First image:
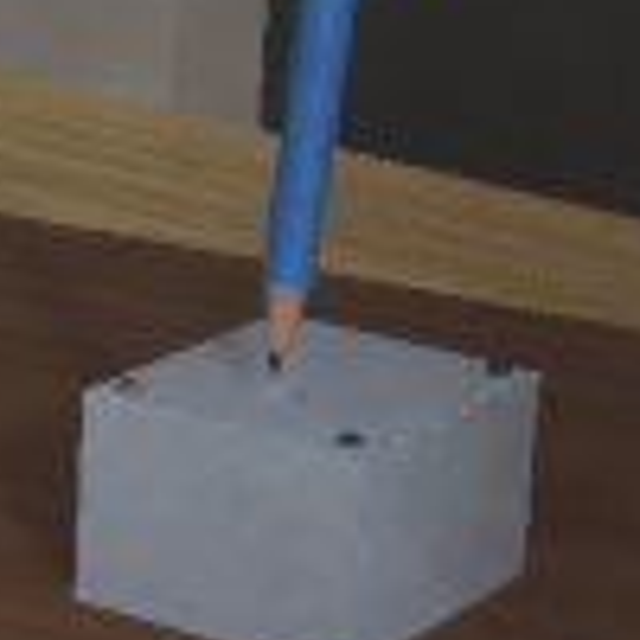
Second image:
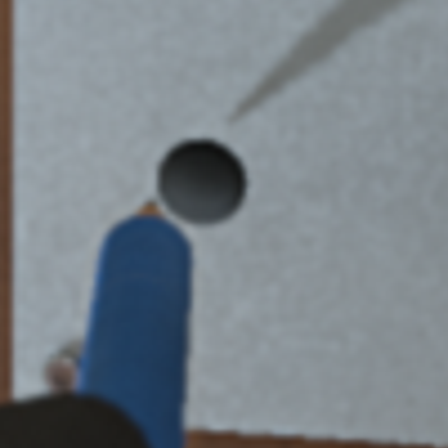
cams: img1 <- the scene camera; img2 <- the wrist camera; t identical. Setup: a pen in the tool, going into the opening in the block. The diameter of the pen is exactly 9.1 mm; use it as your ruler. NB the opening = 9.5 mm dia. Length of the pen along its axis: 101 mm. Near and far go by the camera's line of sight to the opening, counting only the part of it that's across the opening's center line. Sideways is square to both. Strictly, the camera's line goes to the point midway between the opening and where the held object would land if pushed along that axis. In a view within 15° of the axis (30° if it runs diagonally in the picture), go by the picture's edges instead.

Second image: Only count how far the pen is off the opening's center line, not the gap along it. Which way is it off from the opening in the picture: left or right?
Left
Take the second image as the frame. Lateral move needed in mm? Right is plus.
3.7 mm
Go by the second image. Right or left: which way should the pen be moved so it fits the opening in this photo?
right
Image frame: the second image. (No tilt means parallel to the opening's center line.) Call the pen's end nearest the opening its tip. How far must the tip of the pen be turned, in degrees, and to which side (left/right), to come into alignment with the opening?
6.2 degrees, right
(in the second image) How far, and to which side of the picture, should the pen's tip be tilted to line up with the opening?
6.2° to the right
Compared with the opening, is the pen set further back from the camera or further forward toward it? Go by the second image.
Further back
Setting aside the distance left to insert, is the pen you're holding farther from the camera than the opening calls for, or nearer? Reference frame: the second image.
Farther
